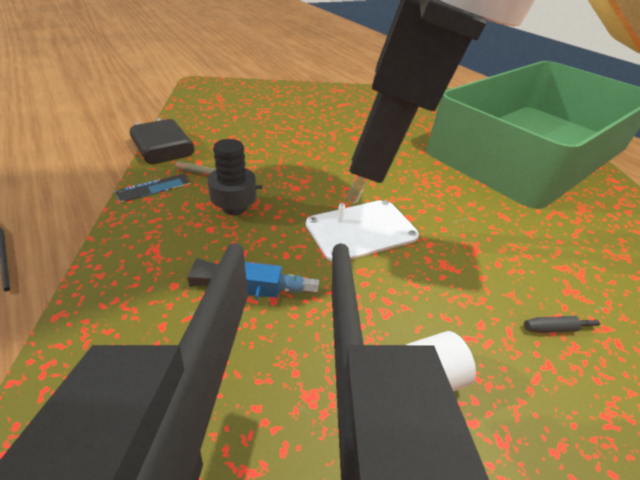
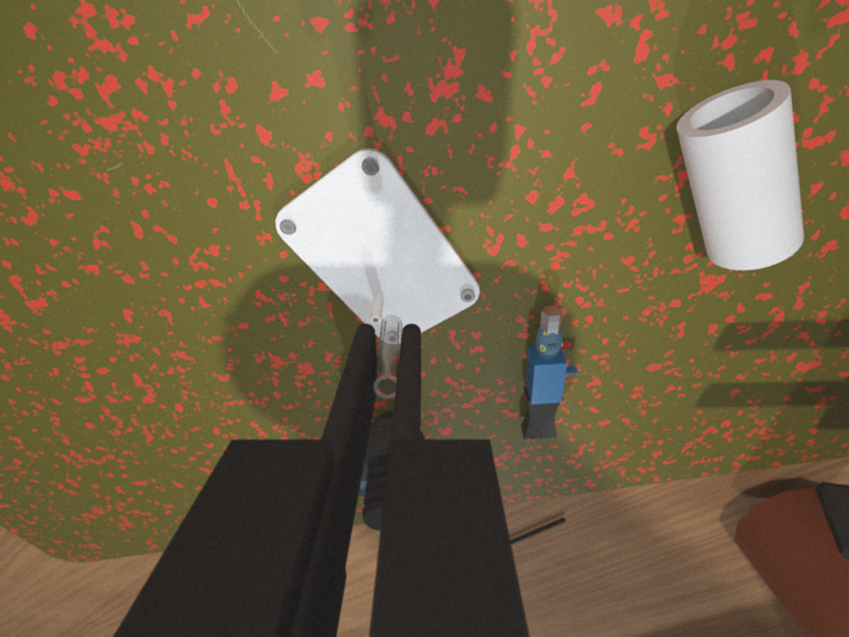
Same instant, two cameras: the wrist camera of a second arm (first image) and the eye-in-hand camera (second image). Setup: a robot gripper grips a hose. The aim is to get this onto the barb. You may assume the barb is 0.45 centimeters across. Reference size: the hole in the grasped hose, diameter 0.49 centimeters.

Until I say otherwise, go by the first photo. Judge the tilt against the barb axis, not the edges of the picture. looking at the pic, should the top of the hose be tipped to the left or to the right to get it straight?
left

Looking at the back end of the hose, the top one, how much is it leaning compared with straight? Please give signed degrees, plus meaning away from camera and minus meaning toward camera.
-2.4°

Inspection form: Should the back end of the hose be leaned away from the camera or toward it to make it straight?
The back end should be leaned 2.4° away from the camera.

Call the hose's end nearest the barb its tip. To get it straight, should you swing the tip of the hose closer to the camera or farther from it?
closer

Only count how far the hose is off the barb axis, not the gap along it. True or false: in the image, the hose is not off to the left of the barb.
True

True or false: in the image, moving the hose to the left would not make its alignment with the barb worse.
True

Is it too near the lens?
Yes

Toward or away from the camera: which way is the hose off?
Toward the camera

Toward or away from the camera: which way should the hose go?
Away from the camera
